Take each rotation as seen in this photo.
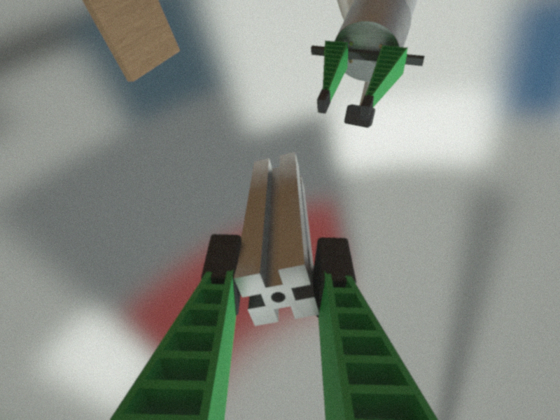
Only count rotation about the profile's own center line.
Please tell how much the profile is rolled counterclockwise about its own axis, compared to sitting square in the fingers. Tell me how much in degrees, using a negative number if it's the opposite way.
17
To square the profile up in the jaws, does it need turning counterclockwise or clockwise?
clockwise
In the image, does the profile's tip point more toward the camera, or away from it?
away
